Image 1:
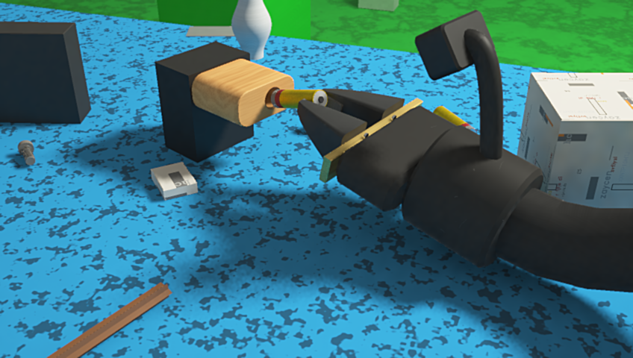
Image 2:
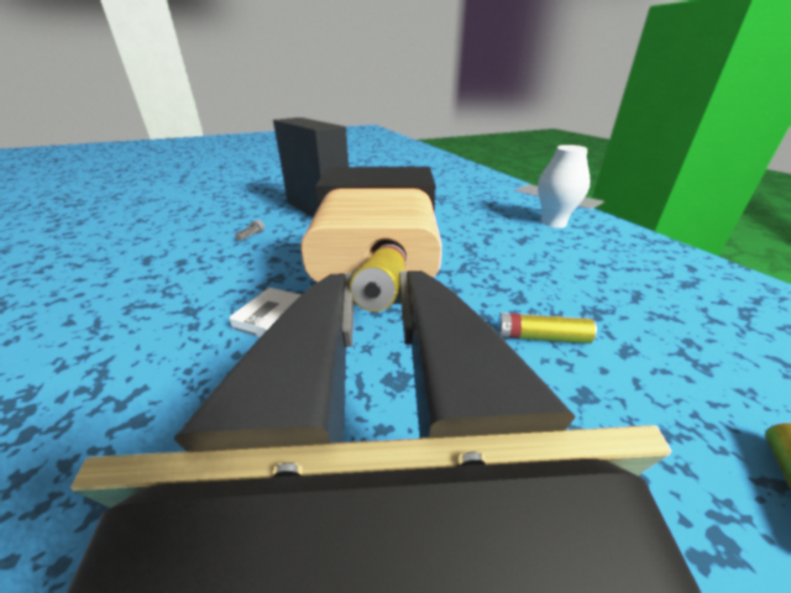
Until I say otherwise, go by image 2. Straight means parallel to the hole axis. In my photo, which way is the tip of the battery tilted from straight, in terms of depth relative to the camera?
Away from the camera

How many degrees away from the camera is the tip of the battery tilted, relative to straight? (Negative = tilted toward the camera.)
18°

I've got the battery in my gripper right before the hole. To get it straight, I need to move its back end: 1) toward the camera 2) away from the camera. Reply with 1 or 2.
2

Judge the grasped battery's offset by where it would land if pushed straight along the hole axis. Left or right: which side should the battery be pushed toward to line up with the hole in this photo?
left

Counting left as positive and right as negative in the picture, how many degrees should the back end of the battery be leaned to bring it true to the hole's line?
-6°

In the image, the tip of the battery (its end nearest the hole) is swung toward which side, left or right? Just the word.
right

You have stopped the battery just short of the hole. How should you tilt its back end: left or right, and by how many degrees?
Right, 6°
